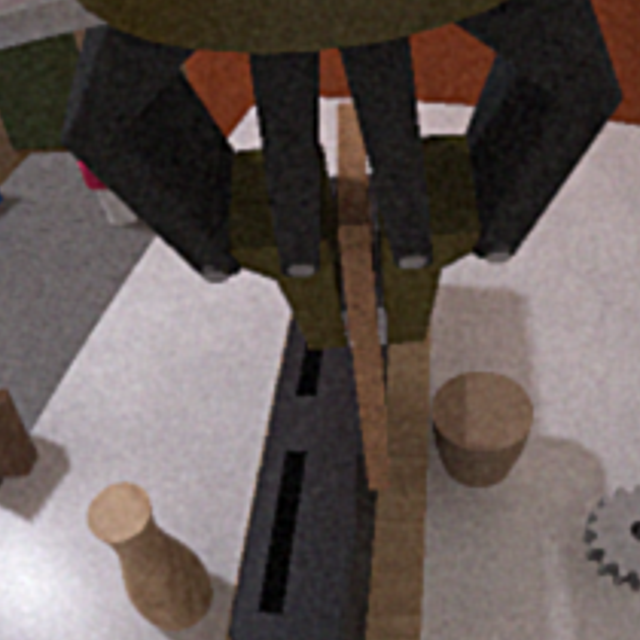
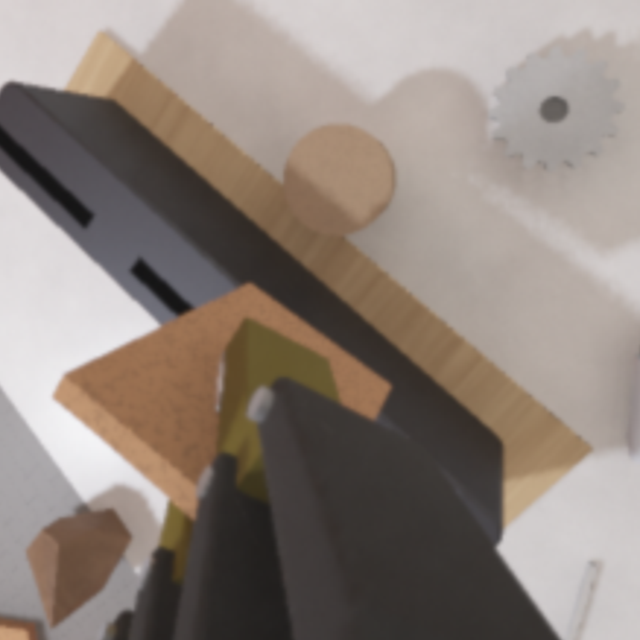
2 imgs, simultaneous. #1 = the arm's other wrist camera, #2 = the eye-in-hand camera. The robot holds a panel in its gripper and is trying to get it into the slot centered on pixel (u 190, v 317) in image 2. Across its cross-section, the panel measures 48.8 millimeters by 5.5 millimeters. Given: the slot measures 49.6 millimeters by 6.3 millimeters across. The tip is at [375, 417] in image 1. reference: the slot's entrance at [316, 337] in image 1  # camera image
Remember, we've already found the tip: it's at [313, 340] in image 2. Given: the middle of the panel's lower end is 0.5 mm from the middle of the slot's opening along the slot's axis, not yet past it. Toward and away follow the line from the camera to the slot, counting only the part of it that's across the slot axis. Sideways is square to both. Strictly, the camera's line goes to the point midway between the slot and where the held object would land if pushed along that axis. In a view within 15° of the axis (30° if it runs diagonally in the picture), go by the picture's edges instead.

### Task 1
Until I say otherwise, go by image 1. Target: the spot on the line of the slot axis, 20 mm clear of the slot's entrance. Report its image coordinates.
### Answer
[308, 290]
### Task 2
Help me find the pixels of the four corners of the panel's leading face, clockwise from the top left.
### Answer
[363, 356], [381, 354], [389, 488], [369, 489]
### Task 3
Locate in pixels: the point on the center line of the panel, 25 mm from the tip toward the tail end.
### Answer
[370, 359]
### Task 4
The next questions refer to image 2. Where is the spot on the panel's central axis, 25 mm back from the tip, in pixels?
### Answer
[286, 365]
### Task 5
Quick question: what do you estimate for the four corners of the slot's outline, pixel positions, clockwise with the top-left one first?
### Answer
[139, 256], [255, 365], [243, 380], [128, 271]
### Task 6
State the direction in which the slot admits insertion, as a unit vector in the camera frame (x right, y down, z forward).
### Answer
[0.36, -0.11, 0.93]
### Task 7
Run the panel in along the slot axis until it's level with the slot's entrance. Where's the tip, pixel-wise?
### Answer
[314, 339]
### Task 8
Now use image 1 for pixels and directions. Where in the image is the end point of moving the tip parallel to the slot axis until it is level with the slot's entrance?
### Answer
[376, 418]
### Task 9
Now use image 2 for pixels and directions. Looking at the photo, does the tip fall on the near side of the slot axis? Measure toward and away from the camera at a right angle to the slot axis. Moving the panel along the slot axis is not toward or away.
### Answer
Yes
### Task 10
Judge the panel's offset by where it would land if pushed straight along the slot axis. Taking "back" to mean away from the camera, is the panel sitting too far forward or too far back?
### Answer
too far forward
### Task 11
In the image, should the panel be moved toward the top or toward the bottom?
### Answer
Top
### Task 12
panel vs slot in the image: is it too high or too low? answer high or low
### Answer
low
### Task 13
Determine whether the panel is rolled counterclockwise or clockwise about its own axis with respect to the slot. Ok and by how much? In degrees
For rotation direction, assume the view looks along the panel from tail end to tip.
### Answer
Counterclockwise, 6.2 deg
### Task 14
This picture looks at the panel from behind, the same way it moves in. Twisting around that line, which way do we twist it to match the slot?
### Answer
Clockwise.
